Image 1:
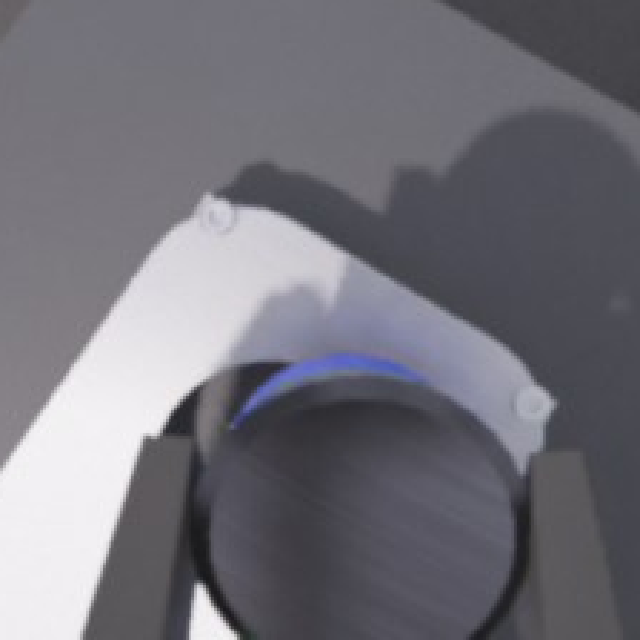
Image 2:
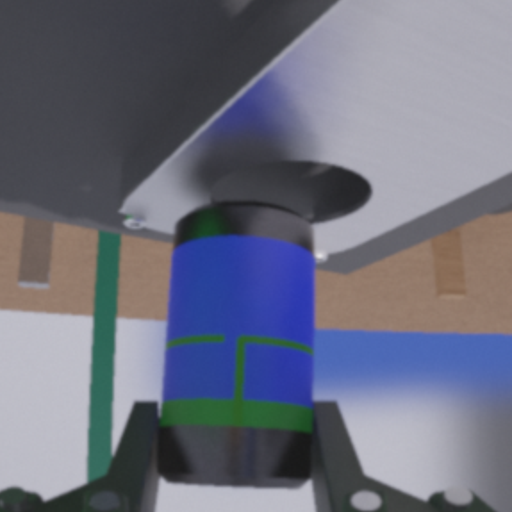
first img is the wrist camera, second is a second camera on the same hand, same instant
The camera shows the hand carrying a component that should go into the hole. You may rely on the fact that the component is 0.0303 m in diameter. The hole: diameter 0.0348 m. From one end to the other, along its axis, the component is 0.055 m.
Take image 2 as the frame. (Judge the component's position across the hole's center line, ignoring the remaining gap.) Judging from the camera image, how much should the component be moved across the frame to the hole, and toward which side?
10 mm toward the right
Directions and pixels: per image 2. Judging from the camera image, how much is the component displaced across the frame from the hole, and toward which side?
10 mm toward the left
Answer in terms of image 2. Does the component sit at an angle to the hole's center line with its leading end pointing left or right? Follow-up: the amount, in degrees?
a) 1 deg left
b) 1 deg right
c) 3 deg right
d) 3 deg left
c
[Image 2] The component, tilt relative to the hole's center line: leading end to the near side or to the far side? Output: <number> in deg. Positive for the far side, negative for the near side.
0
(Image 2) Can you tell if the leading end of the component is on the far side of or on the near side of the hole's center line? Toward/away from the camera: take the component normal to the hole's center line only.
far side
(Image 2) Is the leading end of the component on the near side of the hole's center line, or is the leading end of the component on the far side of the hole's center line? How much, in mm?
far side, 4 mm
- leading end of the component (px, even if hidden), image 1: (346, 458)
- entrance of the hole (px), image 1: (274, 480)
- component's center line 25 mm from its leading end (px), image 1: (352, 487)
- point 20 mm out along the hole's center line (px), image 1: (261, 503)
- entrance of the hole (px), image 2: (290, 196)
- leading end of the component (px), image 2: (245, 224)
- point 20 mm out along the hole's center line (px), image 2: (293, 287)
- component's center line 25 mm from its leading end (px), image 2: (240, 338)
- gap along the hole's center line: 5 mm
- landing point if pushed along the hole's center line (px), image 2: (244, 204)
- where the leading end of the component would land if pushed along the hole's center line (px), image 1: (346, 454)
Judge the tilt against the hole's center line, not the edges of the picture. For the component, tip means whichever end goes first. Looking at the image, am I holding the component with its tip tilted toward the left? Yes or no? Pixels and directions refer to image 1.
Yes
